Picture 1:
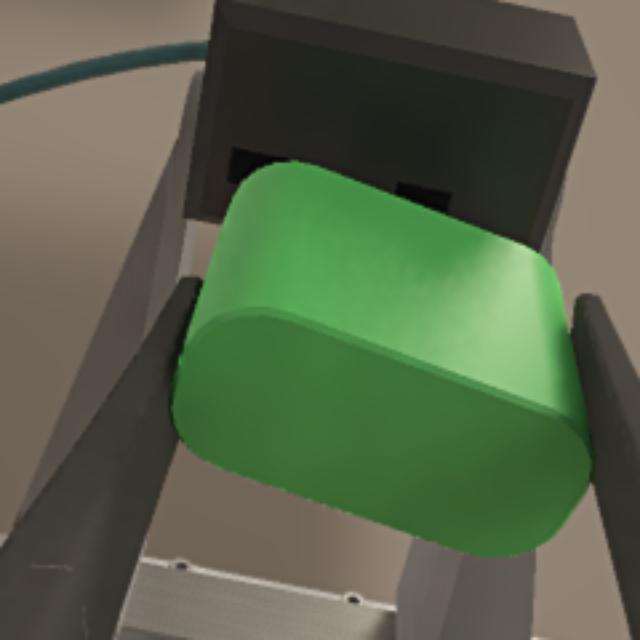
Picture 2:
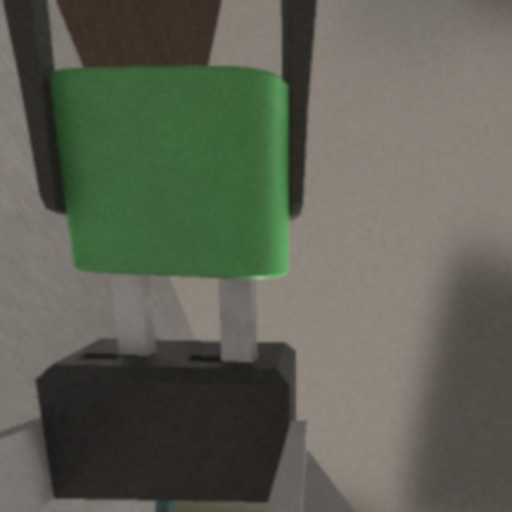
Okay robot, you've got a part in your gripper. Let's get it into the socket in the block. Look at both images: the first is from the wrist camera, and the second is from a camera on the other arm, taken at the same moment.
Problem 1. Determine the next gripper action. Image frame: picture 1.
Twist the part 10.1° anticlockwise, as seen from its rear end. Shift the part 7 mm to the left and 2 mm nearer to the camera. Then slide it straight in.

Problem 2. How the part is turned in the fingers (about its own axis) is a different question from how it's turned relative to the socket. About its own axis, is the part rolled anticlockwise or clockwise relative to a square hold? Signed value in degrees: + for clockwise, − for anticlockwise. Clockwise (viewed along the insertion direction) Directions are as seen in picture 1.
20.6
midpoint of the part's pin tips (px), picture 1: x=391, y=207
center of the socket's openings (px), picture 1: x=338, y=189
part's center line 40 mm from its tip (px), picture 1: x=383, y=383
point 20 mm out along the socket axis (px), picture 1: x=327, y=263
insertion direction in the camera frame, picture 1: [0.07, -0.49, 0.87]
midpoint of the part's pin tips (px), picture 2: x=188, y=358
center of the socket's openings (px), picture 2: x=153, y=357
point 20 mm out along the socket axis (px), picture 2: x=145, y=256
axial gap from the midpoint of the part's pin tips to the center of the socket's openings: 0 mm
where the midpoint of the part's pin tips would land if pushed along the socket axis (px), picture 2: x=188, y=359
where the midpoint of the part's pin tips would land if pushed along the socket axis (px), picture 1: x=391, y=207
